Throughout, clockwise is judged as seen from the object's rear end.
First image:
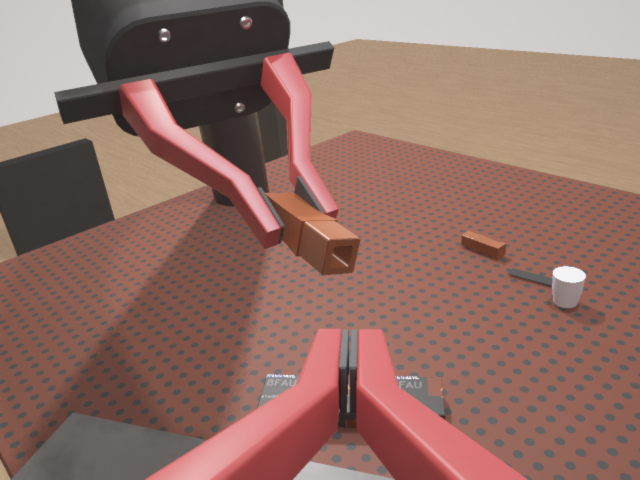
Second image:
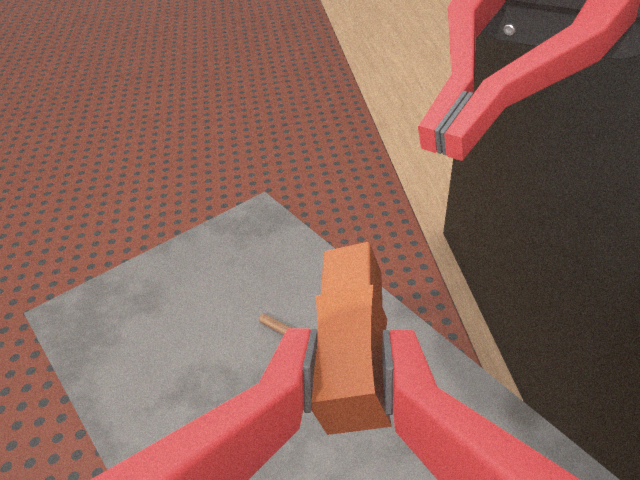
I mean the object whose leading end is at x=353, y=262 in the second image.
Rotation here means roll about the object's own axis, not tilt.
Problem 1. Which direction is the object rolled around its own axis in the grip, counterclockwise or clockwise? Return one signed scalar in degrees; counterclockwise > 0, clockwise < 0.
+17

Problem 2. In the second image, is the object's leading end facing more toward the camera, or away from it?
Away

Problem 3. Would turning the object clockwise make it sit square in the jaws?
Yes
